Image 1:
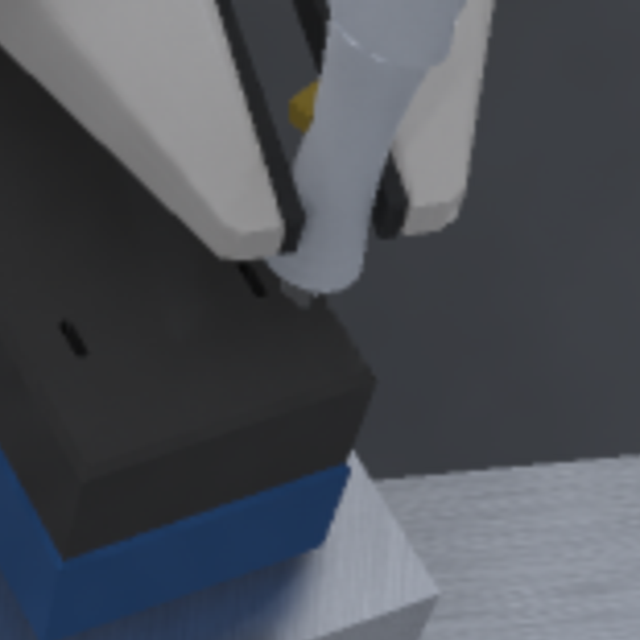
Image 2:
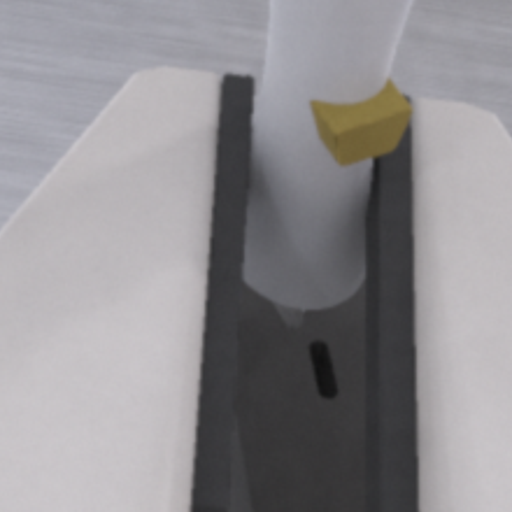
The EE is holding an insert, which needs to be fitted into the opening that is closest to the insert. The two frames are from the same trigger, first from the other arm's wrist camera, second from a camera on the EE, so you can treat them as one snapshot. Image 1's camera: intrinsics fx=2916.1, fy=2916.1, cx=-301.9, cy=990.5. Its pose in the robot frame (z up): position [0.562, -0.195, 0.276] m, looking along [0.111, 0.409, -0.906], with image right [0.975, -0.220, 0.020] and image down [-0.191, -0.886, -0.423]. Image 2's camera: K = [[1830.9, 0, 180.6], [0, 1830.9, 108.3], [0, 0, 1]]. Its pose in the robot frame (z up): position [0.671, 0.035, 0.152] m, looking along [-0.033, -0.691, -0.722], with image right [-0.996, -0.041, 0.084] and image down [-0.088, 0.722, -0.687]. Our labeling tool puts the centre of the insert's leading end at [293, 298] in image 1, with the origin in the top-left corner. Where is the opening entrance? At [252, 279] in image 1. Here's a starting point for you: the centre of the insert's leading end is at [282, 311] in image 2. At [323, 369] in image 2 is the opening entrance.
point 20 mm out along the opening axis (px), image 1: [295, 132]
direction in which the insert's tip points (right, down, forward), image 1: [-0.04, 0.43, 0.90]
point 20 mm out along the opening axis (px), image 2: [373, 161]
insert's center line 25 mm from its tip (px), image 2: [331, 36]
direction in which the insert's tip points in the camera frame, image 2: [-0.07, 0.68, 0.73]
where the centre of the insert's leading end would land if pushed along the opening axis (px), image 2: [280, 320]
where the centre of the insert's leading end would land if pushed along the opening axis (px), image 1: [291, 304]
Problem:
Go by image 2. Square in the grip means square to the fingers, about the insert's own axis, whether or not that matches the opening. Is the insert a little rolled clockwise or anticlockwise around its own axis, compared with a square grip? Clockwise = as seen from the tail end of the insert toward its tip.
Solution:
anticlockwise
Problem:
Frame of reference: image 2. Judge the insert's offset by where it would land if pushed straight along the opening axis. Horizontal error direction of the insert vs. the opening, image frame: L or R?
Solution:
L
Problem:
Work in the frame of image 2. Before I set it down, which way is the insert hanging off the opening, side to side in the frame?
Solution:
Left
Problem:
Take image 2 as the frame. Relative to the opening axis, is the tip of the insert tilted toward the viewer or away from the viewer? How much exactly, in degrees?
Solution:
0°
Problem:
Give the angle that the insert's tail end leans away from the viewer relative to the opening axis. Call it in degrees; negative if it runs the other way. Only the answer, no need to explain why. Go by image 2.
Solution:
0
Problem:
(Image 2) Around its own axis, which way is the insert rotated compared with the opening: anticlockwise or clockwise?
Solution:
anticlockwise
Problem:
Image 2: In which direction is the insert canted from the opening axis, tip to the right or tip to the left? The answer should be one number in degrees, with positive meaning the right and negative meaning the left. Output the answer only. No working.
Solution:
1
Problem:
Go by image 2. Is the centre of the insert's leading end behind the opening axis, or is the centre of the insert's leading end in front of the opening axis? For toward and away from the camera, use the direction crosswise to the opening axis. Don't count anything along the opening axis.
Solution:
behind
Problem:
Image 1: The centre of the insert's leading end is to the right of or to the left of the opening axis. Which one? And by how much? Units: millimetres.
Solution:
right, 4.2 mm
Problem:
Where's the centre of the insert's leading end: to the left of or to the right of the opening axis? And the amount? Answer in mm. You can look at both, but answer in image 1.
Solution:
right, 4.2 mm
